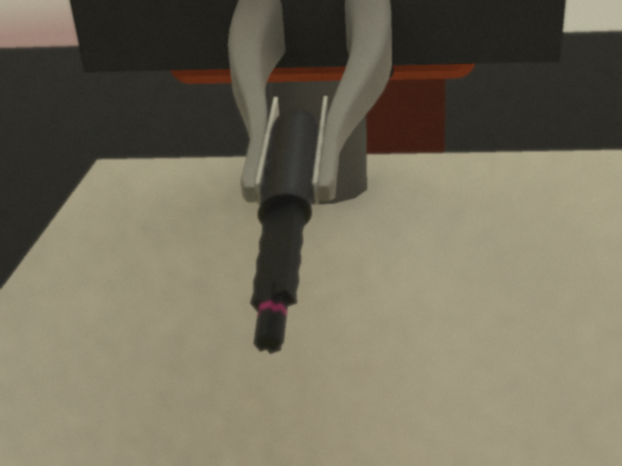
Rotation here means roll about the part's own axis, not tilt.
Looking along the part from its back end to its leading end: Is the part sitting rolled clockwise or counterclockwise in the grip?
Clockwise
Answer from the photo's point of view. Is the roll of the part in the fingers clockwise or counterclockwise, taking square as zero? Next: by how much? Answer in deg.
Counterclockwise, 26 degrees
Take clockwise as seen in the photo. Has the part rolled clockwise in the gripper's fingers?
No
